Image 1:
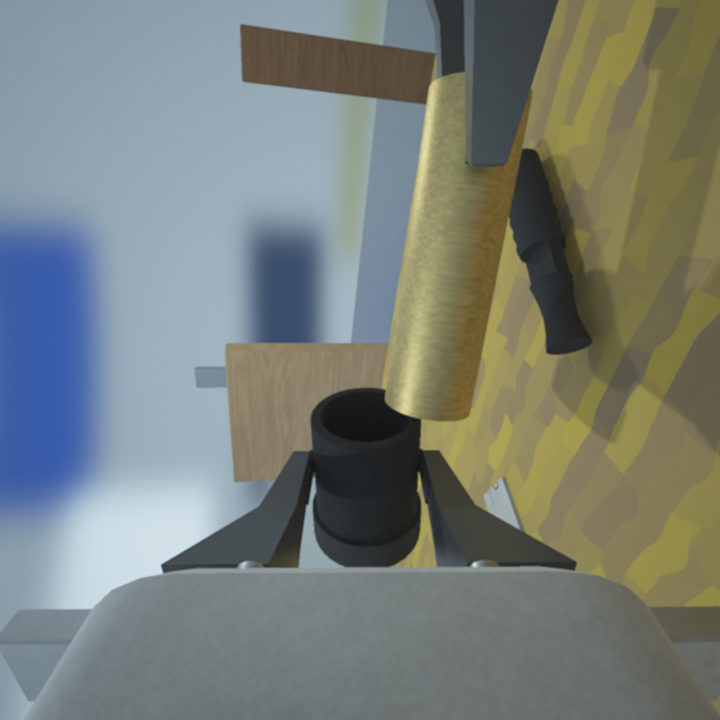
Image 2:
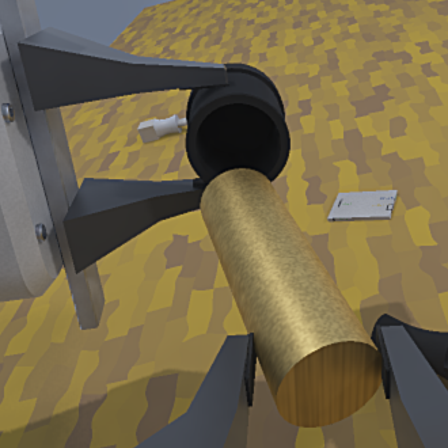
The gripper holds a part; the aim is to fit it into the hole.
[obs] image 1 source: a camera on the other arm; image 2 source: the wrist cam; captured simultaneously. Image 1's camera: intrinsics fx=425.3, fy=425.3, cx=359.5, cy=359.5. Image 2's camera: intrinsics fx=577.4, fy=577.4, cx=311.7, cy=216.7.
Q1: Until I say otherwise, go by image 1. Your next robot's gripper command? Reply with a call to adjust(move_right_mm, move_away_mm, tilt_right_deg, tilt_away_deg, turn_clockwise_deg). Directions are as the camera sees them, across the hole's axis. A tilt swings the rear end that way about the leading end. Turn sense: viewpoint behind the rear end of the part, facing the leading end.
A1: adjust(-16.5, 0.5, -7, -12, 0)
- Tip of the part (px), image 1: [427, 404]
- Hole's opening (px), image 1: [365, 414]
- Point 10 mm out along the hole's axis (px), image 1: [365, 382]
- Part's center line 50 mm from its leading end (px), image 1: [460, 208]
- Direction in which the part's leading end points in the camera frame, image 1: [-0.12, 0.96, 0.24]
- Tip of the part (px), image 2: [238, 203]
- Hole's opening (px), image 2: [238, 145]
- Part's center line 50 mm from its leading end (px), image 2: [291, 307]
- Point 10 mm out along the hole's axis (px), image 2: [239, 156]
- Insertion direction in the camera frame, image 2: [-0.14, -0.41, 0.90]
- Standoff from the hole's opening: 4.1 mm
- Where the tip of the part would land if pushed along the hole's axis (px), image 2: [238, 197]
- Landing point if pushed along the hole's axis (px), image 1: [426, 417]
